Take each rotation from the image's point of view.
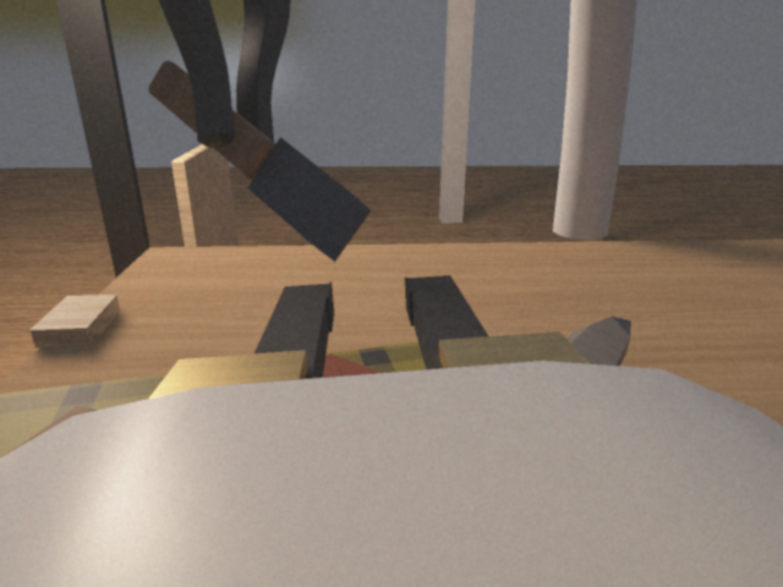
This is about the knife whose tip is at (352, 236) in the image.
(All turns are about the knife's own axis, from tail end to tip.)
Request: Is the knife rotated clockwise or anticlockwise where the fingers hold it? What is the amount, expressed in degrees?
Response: clockwise, 13°
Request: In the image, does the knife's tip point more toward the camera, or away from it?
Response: toward
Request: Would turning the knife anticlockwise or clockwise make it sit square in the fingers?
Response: anticlockwise
